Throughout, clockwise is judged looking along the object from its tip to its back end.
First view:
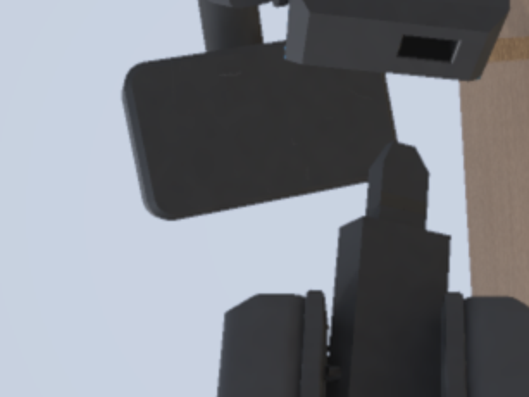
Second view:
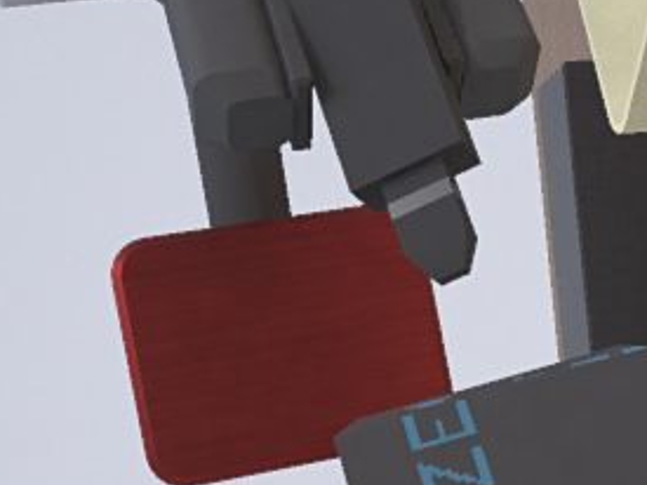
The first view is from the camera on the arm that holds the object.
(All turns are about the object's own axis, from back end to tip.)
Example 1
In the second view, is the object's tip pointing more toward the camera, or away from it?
Toward

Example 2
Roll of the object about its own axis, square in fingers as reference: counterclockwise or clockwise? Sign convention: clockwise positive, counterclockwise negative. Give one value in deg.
-29

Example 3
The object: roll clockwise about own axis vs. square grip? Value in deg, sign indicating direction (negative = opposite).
-29
